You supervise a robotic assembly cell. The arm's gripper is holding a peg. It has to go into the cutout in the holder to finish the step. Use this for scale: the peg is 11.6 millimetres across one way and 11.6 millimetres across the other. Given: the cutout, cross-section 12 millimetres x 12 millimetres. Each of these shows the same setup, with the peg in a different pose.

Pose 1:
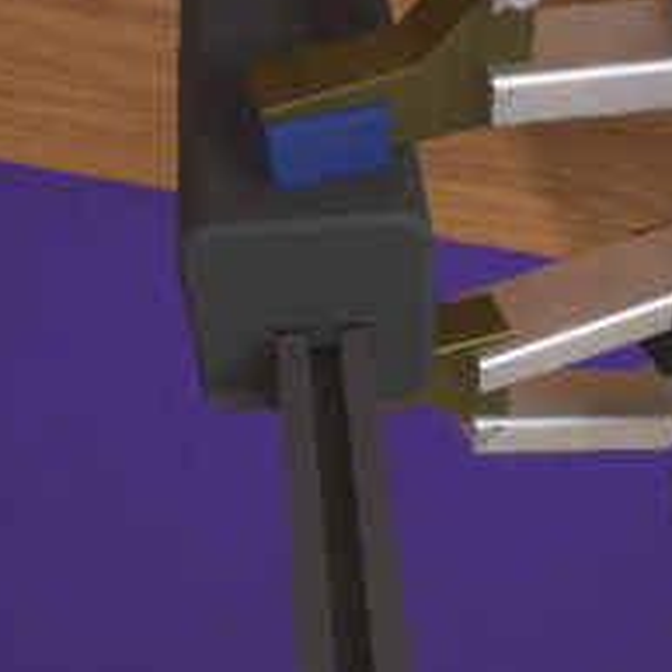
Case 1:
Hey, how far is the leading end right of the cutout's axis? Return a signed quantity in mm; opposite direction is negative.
0

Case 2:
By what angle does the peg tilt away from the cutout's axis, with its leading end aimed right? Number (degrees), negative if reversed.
0

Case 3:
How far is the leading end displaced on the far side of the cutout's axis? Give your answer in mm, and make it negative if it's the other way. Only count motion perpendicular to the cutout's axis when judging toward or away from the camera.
0
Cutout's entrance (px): (325, 359)

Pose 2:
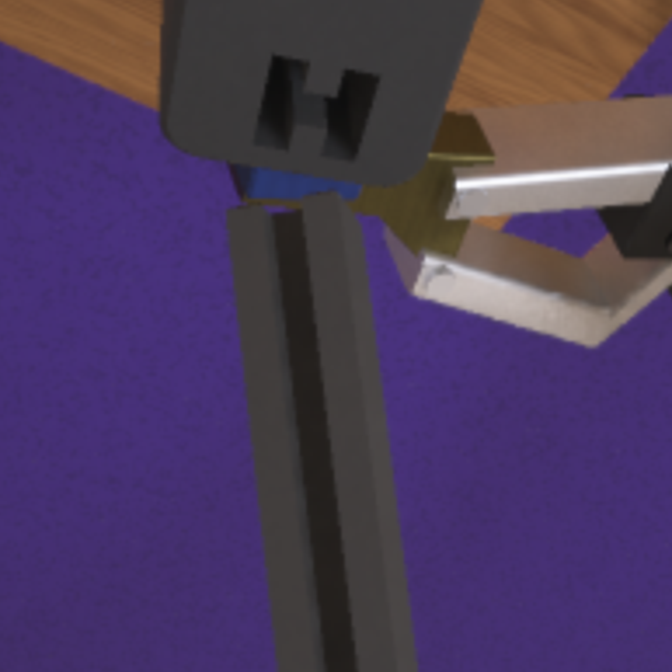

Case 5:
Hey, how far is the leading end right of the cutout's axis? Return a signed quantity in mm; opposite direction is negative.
-3

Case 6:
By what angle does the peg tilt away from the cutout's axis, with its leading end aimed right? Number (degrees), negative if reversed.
-2

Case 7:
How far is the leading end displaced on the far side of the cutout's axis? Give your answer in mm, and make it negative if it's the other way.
2
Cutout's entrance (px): (315, 110)

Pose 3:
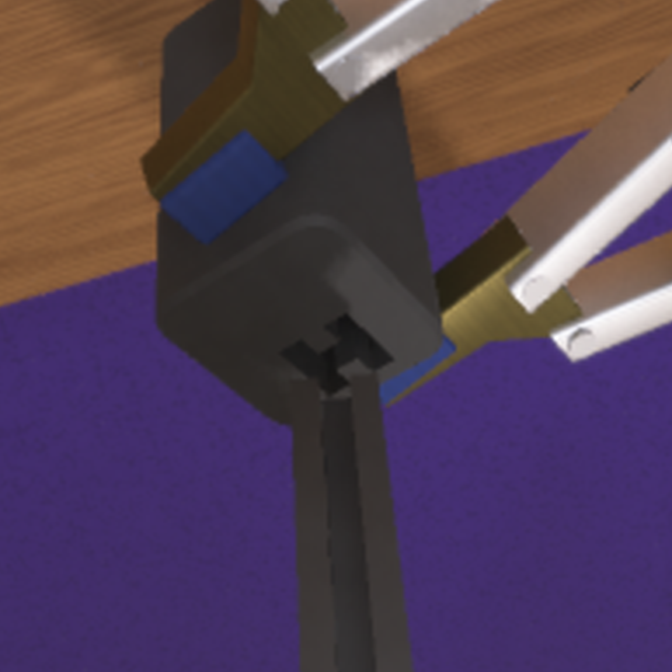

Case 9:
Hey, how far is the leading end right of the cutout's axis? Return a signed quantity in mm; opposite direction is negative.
-1

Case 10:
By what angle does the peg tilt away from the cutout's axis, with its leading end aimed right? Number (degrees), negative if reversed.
1

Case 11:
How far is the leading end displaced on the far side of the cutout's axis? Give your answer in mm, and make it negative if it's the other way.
-1
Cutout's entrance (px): (337, 356)

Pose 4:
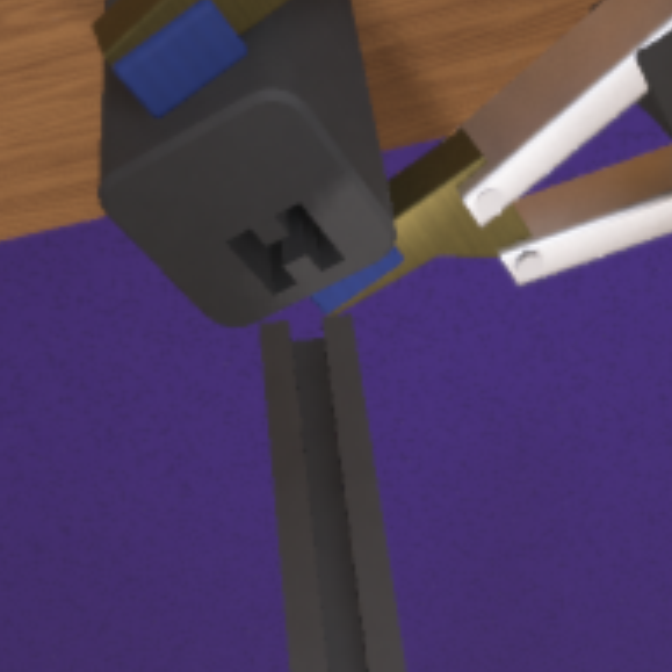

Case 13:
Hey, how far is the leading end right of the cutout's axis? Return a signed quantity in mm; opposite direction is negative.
1

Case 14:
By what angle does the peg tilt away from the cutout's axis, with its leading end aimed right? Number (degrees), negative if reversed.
0

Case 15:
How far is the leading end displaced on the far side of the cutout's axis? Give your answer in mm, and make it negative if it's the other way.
0
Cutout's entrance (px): (286, 250)

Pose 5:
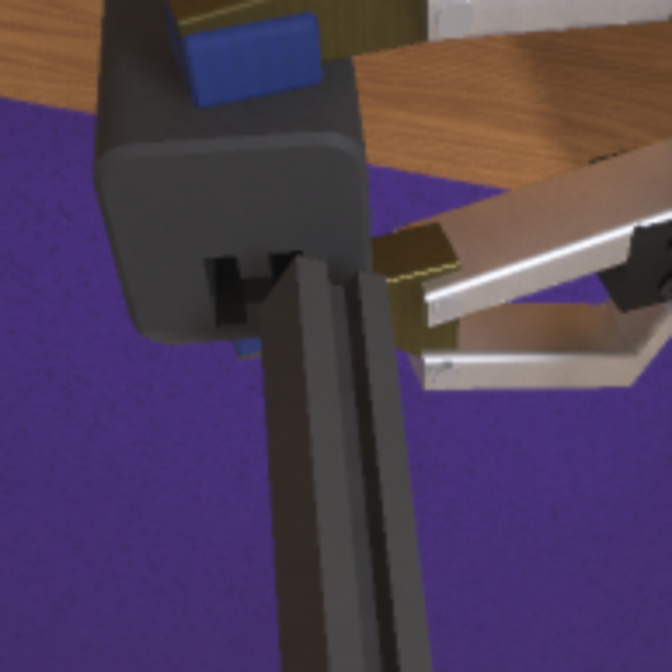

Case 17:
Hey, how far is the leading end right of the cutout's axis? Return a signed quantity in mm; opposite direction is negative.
8

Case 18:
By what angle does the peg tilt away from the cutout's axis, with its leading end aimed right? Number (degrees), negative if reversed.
0

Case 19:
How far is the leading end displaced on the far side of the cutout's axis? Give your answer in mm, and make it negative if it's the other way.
-4
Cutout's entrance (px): (257, 289)
